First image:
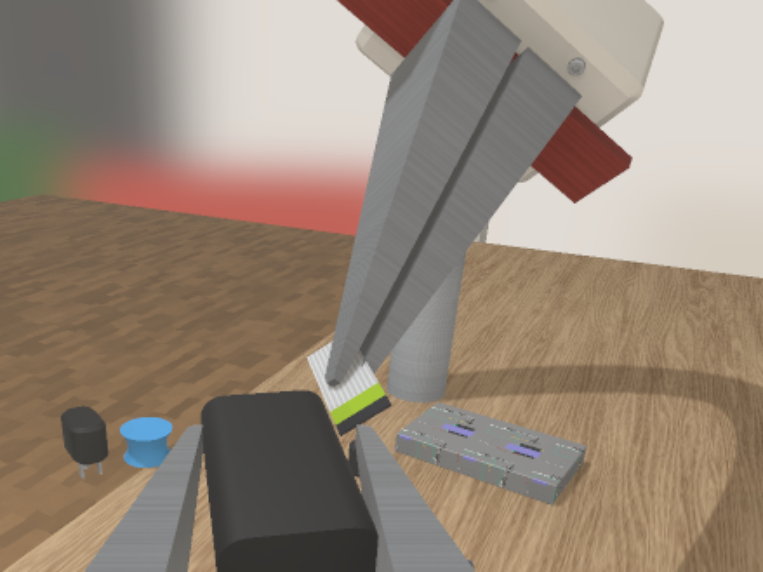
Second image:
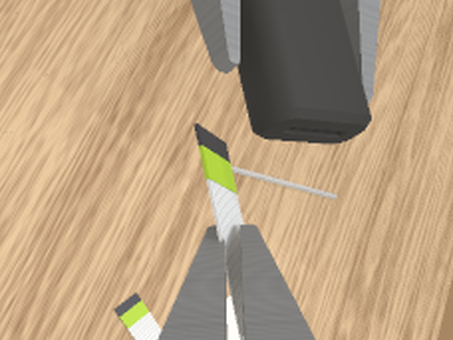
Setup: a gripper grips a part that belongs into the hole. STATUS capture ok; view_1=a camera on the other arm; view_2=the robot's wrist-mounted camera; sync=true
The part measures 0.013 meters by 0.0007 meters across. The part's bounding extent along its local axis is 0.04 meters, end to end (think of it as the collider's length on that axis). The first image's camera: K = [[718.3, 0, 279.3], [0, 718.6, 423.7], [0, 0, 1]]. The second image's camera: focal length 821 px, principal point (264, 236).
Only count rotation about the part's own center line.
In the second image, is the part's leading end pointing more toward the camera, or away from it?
Away
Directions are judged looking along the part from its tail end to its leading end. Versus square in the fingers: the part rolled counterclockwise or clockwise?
Counterclockwise
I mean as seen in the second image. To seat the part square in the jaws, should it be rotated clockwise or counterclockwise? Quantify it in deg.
Clockwise, 22°
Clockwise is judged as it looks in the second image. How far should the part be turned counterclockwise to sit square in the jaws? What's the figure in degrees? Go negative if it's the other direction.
-22
